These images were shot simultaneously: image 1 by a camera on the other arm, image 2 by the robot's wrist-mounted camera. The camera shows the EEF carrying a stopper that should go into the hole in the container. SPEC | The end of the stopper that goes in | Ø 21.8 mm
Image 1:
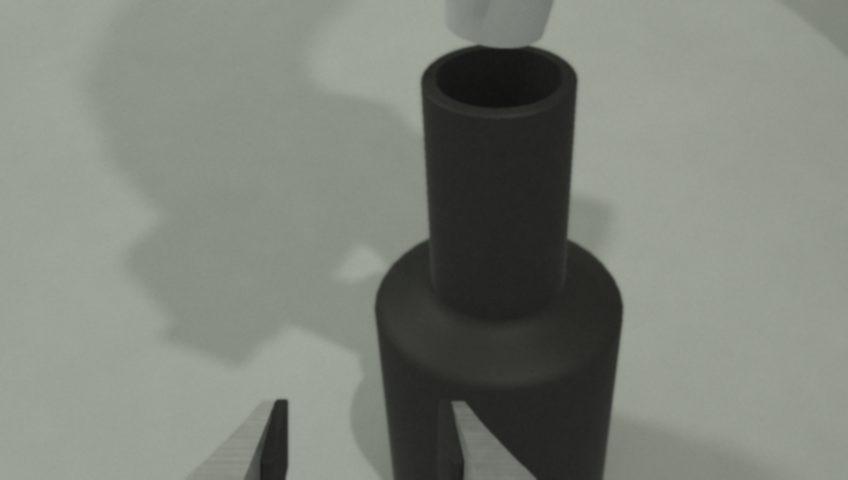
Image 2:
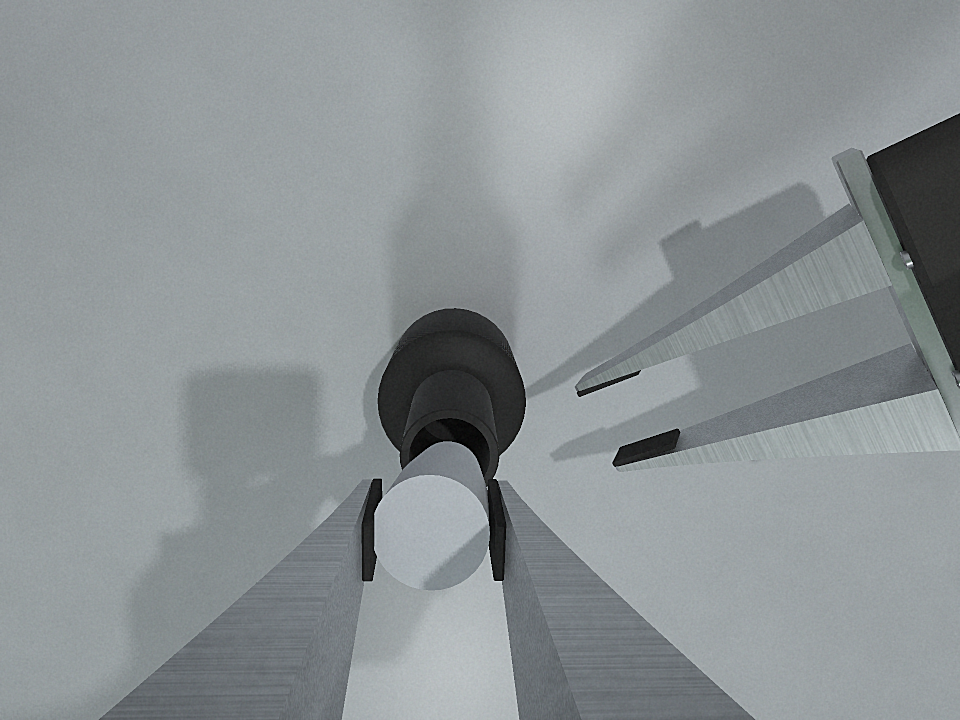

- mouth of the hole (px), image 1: [498, 76]
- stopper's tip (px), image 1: [494, 25]
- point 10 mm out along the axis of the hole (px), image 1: [498, 22]
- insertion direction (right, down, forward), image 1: [0.05, 0.79, 0.62]
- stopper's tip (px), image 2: [447, 473]
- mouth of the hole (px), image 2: [449, 456]
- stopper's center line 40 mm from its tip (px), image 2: [432, 525]
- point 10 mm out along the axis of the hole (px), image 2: [448, 470]
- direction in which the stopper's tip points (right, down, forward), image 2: [0.03, -0.09, 1.00]
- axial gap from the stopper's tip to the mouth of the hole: 9 mm
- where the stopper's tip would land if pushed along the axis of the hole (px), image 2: [448, 460]
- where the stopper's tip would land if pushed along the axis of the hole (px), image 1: [494, 74]
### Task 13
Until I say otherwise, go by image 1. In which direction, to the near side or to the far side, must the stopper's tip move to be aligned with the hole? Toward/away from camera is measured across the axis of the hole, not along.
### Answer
near side
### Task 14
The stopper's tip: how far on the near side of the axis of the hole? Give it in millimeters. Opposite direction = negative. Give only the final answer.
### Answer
-1
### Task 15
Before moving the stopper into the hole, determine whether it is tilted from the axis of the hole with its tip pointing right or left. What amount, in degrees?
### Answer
left, 8 degrees
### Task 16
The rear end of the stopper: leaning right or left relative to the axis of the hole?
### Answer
right
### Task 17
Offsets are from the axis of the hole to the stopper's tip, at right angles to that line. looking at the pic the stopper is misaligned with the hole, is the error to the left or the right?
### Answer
to the left
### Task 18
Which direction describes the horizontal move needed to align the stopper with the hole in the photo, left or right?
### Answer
Right
